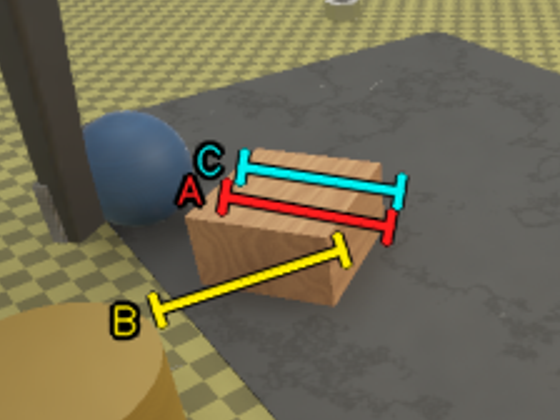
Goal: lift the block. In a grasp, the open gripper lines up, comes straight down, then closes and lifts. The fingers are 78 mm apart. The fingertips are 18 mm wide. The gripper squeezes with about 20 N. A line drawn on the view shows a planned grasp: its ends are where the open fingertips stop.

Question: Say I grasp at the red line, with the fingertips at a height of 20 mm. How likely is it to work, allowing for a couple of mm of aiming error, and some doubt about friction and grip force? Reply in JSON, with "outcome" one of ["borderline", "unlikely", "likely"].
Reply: {"outcome": "likely"}
